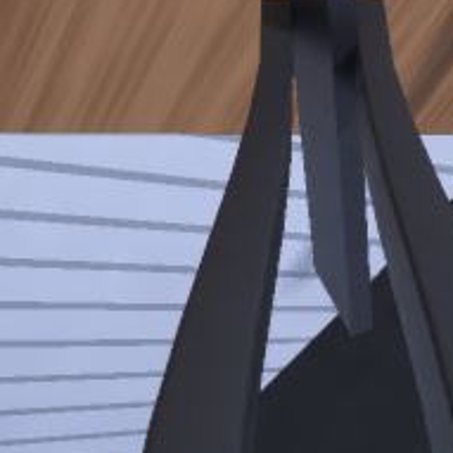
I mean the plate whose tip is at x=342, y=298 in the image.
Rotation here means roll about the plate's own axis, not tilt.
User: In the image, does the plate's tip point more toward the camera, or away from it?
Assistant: Away

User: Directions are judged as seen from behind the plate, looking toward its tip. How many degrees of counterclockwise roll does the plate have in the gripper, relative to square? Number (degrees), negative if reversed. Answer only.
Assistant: 23
